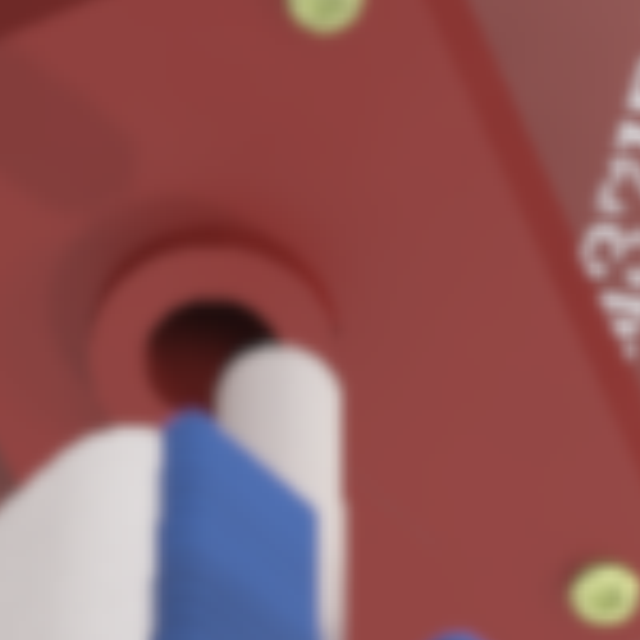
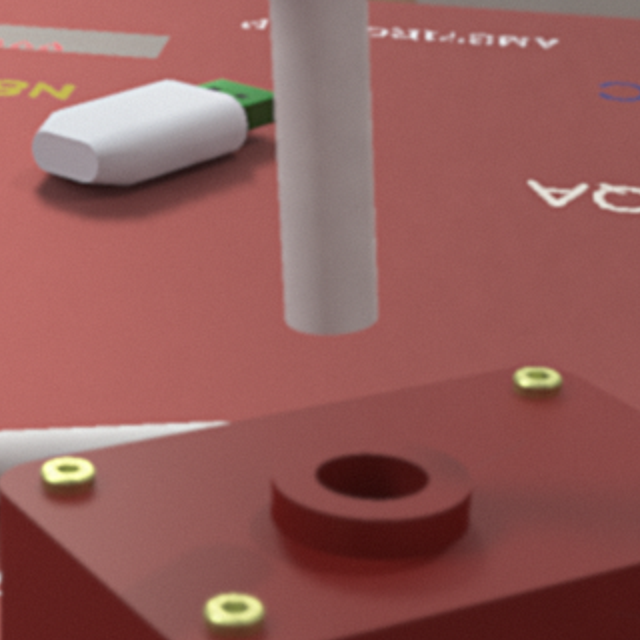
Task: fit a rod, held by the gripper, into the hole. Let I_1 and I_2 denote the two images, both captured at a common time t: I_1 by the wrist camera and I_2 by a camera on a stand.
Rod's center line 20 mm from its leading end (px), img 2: (321, 77)
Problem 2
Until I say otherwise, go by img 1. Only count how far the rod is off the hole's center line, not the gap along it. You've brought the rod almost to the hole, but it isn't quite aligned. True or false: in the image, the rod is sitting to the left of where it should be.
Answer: False
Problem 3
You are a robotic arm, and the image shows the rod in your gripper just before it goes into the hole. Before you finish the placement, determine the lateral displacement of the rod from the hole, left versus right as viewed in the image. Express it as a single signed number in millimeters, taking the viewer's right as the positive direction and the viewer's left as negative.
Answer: +4.3 mm
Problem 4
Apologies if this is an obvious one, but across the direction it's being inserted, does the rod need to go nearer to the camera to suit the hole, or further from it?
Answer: further
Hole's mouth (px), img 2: (372, 476)
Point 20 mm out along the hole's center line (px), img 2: (384, 243)
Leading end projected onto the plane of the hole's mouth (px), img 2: (325, 455)
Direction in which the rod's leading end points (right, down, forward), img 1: [0.03, -0.41, 0.91]
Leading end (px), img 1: (278, 403)
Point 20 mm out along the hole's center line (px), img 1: (205, 513)
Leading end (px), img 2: (331, 317)
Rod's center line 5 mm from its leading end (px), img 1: (277, 436)
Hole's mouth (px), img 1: (213, 360)
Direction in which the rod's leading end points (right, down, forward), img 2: [0.03, 0.92, 0.40]
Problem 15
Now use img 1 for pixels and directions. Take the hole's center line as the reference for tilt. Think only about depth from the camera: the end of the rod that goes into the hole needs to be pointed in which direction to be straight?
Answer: Toward the camera
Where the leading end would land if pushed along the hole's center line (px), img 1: (279, 315)
